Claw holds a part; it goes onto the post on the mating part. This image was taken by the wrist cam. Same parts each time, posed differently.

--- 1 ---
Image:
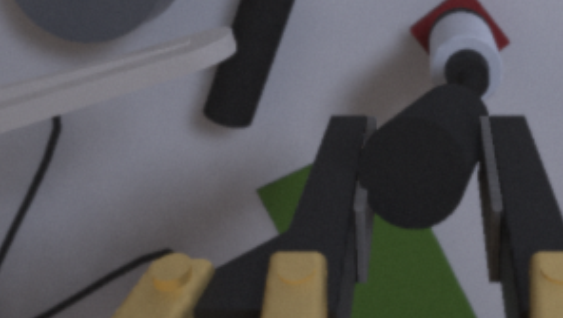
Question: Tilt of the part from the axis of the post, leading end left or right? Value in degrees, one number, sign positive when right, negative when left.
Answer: 7.7
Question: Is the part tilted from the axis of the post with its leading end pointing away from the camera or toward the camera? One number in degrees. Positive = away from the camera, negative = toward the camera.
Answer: 12.0
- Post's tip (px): (469, 86)

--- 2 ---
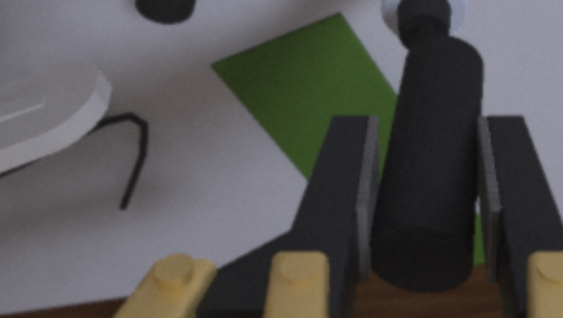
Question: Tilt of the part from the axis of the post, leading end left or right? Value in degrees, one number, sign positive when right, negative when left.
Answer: 6.0
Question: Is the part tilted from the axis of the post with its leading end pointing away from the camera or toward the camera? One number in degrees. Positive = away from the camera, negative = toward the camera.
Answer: 0.1
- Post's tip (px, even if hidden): (423, 51)

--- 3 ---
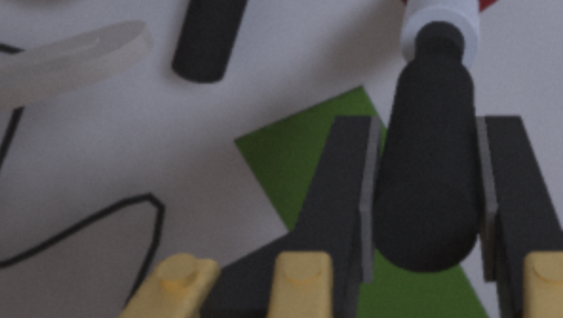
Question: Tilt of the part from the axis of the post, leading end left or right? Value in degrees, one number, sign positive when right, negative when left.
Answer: 0.0
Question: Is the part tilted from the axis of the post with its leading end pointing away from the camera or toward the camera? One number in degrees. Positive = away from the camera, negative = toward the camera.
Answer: 0.0
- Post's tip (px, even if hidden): (437, 69)

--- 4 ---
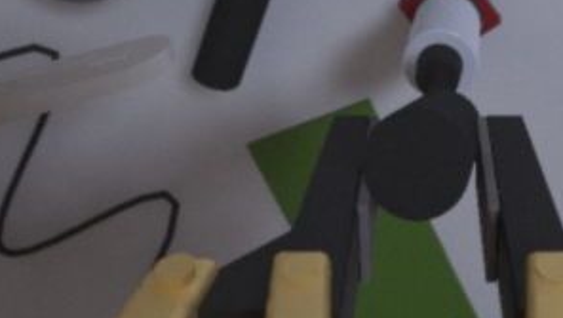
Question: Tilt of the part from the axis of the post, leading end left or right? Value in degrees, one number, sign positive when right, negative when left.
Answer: 4.7
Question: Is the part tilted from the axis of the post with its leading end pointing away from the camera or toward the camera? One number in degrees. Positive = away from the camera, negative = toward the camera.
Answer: 21.8
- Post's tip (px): (435, 89)

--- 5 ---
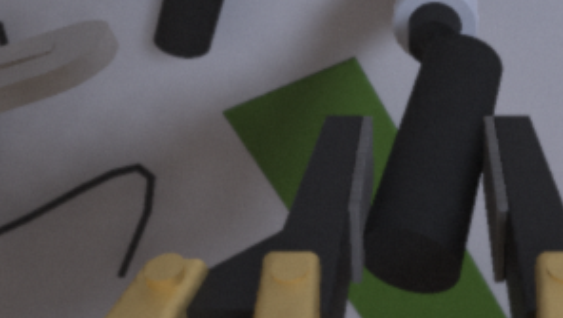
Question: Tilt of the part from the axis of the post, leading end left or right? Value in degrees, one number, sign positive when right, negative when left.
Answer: 10.4
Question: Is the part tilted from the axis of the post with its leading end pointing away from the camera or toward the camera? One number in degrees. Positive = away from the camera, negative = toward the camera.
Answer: -13.4
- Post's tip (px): (432, 57)

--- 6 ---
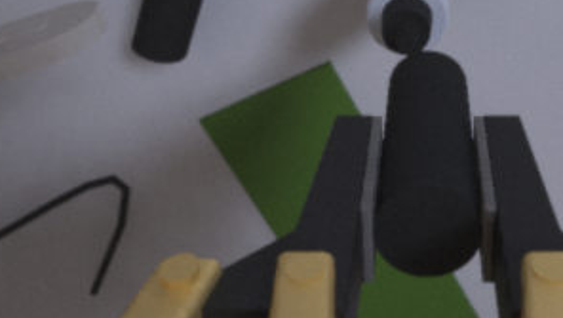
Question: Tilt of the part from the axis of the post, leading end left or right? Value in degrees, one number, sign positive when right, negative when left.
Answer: 0.0
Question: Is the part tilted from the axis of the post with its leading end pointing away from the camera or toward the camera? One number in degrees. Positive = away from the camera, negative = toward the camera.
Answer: 0.0
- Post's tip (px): (405, 43)

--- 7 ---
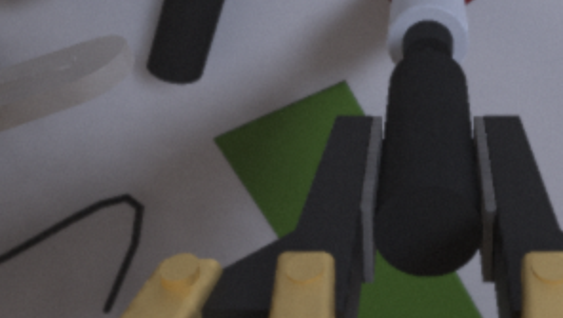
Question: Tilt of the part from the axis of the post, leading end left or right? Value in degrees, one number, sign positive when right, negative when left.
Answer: 0.0
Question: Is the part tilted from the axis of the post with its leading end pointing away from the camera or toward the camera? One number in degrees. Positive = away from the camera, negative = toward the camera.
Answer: 0.0
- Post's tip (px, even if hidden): (427, 71)

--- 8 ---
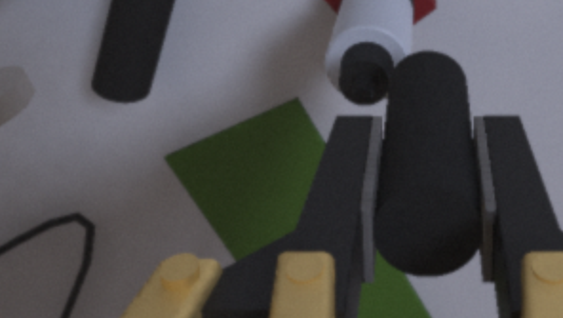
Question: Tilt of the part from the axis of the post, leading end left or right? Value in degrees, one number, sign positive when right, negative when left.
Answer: 0.0
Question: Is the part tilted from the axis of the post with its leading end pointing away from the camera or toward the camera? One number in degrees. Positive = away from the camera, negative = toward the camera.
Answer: 0.0
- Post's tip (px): (361, 96)
